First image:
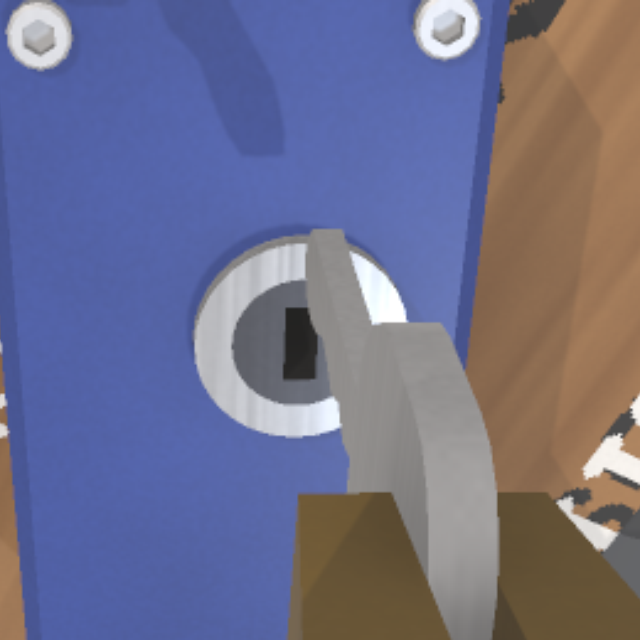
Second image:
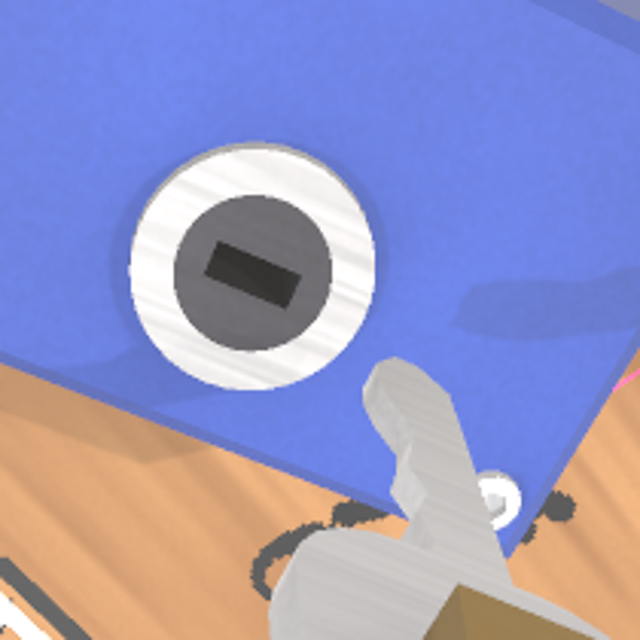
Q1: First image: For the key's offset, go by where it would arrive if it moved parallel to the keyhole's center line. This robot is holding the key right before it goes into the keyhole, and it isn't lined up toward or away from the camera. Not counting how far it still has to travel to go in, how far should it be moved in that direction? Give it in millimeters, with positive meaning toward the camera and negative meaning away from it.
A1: -12 mm
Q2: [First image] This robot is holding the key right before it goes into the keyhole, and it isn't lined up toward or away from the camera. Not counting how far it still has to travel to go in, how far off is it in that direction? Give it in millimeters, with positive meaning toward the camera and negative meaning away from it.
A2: +12 mm
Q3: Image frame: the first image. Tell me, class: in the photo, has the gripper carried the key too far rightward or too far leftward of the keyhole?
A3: It has carried it too far rightward.
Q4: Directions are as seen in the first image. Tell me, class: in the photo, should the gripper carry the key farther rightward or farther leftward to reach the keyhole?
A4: It should carry it farther leftward.
